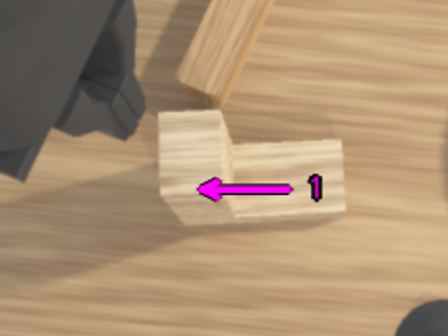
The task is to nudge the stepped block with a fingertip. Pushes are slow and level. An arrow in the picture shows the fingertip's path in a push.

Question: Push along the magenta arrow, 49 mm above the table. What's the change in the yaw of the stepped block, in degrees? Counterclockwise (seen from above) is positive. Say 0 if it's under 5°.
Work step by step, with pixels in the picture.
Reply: The push goes from (288, 189) to (201, 189).
In the picture, it goes mostly left.
The center of mass is at (229, 175). Projected to the push's height, it's at (225, 164).
The push's line passes below the center of mass.
Pushing left, below the center of mass, turns it clockwise.
Answer: -28
